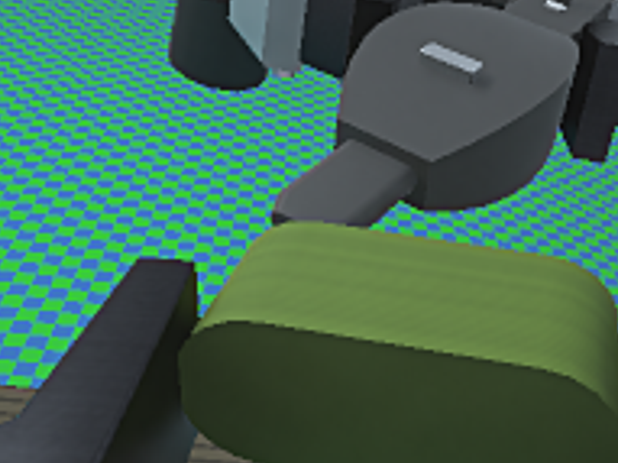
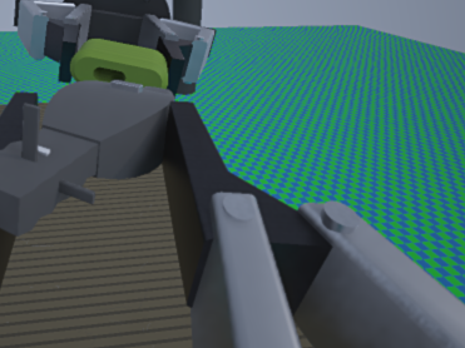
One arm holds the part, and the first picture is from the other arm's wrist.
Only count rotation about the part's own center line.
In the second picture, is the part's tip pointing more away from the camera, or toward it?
away
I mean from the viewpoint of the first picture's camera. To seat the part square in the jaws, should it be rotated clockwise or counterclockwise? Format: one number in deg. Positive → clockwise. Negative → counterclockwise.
+2
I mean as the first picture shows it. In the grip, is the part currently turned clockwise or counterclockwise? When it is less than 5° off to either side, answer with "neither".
neither
